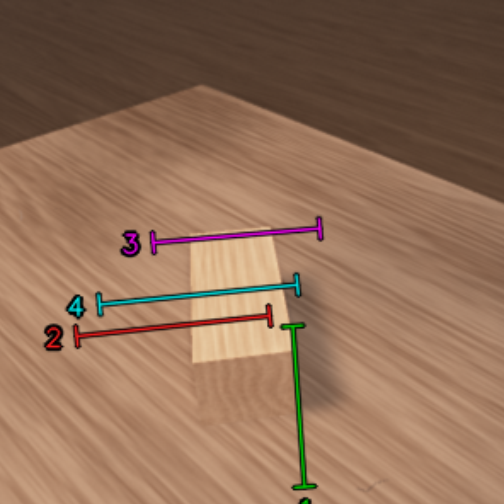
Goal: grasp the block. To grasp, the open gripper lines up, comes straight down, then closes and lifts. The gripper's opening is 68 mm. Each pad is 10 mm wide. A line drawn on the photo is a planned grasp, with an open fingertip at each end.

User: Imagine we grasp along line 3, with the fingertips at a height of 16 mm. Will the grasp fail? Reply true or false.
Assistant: true
